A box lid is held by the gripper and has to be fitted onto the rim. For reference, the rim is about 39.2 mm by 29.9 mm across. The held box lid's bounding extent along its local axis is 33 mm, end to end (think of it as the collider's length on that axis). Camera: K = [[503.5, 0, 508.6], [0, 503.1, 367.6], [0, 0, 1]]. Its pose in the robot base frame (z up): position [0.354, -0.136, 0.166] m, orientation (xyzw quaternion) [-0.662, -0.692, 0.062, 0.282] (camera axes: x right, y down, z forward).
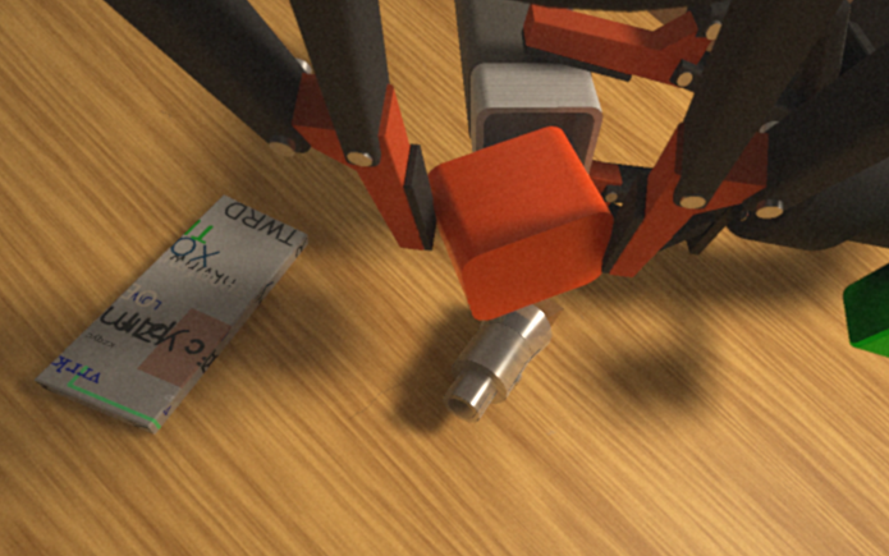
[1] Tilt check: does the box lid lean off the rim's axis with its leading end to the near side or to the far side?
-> near side
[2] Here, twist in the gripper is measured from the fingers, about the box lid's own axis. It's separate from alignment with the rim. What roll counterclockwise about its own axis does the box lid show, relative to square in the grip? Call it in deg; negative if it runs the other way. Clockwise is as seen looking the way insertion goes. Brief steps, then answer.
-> Across its leading end, its midline runs from x=432, y=211 to x=563, y=165
Square in the fingers, that would run from x=431, y=203 to x=562, y=172
So it's rolled about 8° counterclockwise
Final answer: 8
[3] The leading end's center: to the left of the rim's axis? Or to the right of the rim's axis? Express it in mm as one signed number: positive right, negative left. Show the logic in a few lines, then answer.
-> Leading end at x=498, y=187, rim at x=536, y=149
Gap along the axis ≈ 15.9 mm
Pushed straight on, it lands at x=493, y=152
Its miss has a component of 42.3 px left
Scale that way ≈ 3.11 px/mm
Offset = 42.3 / 3.11 = 13.6 mm
Final answer: -13.6
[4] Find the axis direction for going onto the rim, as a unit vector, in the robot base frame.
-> [-1.00, -0.07, -0.01]
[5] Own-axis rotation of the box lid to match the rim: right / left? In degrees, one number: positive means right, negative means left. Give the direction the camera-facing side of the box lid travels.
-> 9
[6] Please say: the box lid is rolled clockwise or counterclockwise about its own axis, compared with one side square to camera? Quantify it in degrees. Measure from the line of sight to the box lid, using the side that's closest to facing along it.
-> clockwise, 13 degrees
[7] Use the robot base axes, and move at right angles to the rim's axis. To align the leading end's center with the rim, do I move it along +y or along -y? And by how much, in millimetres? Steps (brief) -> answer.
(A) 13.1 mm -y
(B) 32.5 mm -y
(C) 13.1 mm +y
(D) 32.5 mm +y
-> Move right ≈ 13.6 mm, along [-0.07, 0.89, 0.45]
Move to the far side ≈ 2.3 mm, along [-0.02, 0.45, -0.89]
y: 13.6 × 0.89 + 2.3 × 0.45 = 13.1 mm
Final answer: C
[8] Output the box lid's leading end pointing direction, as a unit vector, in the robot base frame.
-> [-0.94, -0.33, -0.04]
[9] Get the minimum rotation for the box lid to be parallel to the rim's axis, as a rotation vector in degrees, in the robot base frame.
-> [0, 1, -15]
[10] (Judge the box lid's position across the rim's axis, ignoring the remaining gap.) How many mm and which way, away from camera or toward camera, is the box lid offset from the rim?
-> 2.3 mm toward the camera.
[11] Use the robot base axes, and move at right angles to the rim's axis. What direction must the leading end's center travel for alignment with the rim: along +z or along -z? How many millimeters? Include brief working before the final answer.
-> Move right ≈ 13.6 mm, along [-0.07, 0.89, 0.45]
Move to the far side ≈ 2.3 mm, along [-0.02, 0.45, -0.89]
z: 13.6 × 0.45 + 2.3 × -0.89 = 4.1 mm
Final answer: +z, 4.1 mm
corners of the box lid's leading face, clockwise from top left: x=419, y=169, x=564, y=120, x=561, y=202, x=443, y=244
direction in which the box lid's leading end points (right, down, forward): [-0.35, -0.85, 0.38]
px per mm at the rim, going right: 3.1
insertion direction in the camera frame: [-0.11, -0.88, 0.46]
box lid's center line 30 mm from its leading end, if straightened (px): x=509, y=264
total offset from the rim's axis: 13.8 mm
